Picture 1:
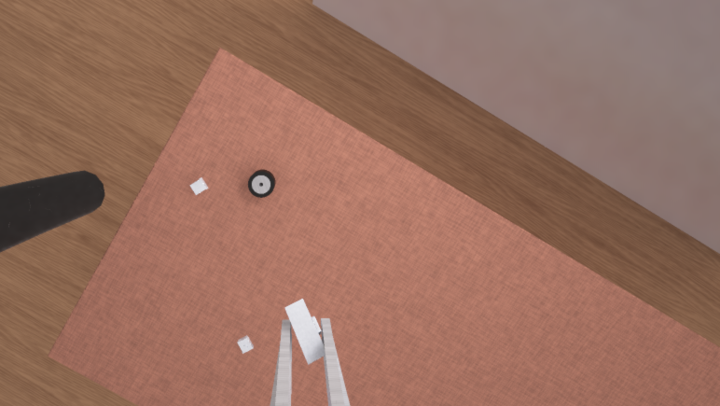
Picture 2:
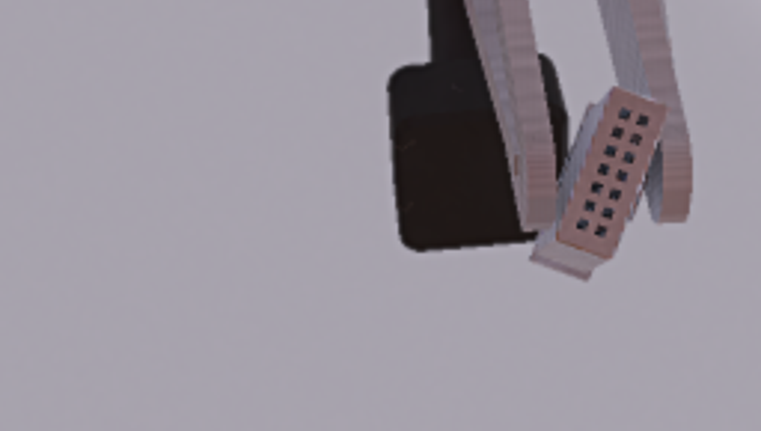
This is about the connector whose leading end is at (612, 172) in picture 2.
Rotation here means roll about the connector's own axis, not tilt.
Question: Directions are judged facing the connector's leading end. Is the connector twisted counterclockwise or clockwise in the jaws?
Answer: clockwise

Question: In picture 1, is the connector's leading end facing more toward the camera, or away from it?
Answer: away

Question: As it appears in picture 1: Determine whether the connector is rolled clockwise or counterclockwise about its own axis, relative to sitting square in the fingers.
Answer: counterclockwise
